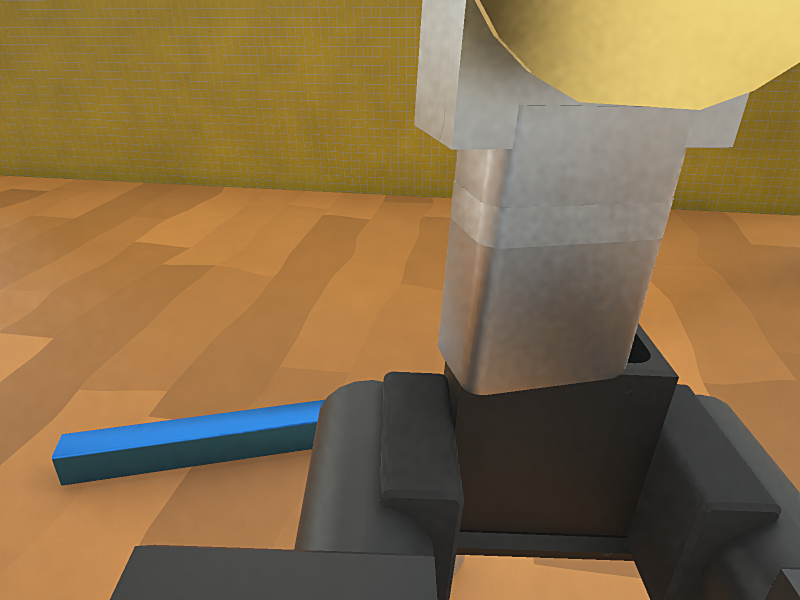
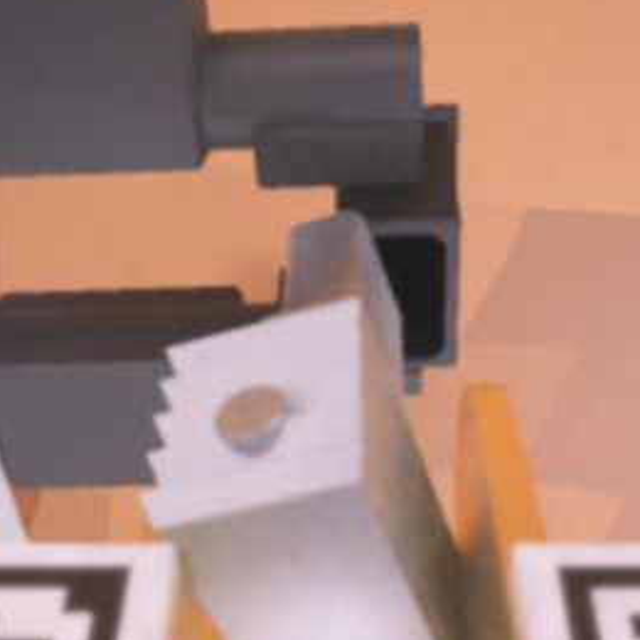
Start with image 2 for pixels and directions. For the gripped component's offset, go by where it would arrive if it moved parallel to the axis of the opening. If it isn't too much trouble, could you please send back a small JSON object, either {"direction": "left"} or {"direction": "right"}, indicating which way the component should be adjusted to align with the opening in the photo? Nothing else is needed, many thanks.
{"direction": "right"}
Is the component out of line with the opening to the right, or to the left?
left
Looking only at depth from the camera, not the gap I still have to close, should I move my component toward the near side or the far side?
Toward the far side.
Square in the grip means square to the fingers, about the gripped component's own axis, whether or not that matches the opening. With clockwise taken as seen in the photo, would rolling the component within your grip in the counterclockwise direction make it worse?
Yes
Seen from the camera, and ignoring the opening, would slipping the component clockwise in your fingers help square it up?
Yes
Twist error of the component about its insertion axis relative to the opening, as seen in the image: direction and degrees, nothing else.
counterclockwise 16°
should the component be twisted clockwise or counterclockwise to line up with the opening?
clockwise
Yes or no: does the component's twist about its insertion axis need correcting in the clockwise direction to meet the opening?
Yes
